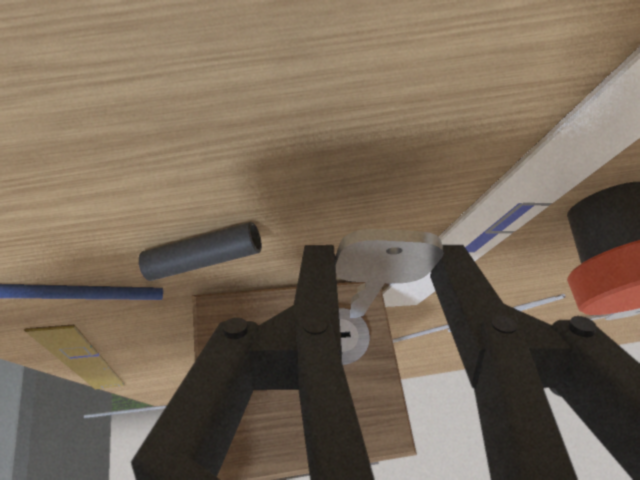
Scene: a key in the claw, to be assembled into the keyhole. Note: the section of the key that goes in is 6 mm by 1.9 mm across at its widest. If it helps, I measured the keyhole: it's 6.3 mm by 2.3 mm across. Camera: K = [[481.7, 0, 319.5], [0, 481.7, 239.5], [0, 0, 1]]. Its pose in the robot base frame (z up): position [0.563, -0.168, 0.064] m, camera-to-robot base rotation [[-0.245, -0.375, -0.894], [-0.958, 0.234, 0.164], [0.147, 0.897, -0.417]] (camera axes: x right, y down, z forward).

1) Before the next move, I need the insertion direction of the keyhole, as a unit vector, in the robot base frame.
[-0.91, 0.41, 0.00]

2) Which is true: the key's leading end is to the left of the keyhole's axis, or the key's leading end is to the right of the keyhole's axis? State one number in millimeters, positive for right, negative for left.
0

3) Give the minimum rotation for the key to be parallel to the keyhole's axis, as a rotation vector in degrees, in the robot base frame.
[0, -1, -2]

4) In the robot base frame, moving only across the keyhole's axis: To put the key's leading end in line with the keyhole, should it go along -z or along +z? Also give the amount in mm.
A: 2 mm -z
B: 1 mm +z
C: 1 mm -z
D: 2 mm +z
D

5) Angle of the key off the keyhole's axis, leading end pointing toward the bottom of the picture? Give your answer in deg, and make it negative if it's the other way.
1

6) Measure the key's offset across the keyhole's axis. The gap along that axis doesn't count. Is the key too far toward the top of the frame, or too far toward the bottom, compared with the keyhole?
Too far toward the top

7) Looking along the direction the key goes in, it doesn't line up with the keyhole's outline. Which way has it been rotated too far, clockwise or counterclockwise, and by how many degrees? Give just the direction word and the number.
clockwise 9

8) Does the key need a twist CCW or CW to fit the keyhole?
It needs a 9° twist CCW.

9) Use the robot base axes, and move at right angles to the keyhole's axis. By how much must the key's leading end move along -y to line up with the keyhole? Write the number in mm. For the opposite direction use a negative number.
0

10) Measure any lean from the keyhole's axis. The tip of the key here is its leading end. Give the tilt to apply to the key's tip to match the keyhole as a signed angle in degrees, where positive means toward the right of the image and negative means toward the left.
-3°

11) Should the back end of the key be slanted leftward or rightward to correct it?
It should be slanted rightward.
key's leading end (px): (352, 315)
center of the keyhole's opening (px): (342, 335)
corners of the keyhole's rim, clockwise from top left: (333, 332), (350, 331), (351, 337), (334, 339)
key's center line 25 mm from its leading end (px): (368, 287)
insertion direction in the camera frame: [-0.17, 0.44, 0.88]
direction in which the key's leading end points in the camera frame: [-0.13, 0.45, 0.88]
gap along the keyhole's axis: 18 mm
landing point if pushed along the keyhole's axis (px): (341, 330)
